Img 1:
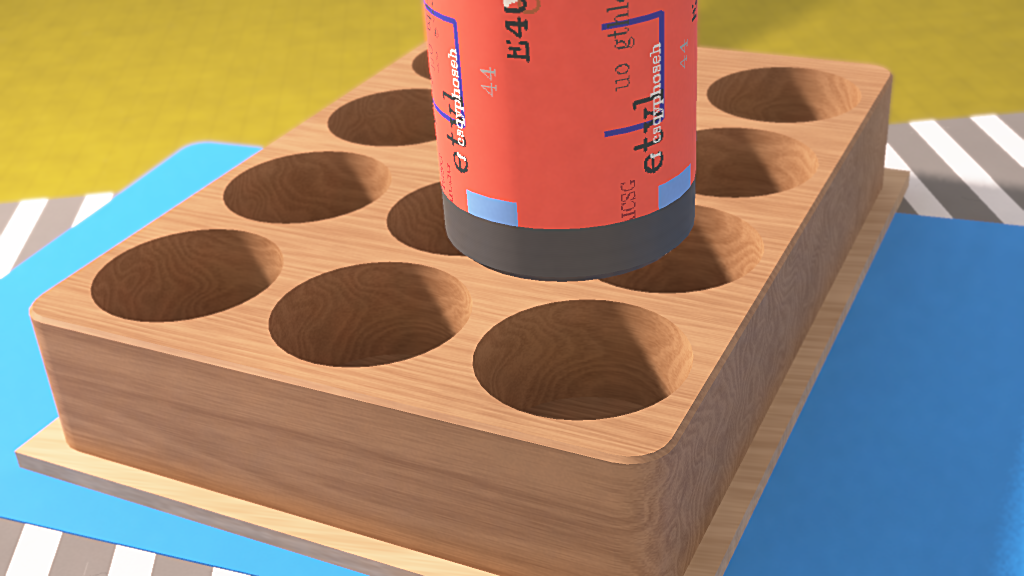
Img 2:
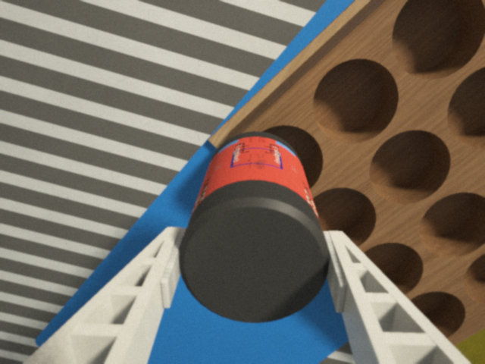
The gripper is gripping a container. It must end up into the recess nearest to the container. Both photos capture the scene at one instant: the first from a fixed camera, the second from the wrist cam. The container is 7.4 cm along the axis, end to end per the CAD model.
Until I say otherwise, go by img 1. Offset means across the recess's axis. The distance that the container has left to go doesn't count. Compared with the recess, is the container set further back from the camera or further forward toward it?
Further forward

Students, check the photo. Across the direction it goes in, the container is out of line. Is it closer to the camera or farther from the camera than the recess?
Closer

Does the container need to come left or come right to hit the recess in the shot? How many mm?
Right, 1.5 mm

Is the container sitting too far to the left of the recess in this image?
Yes
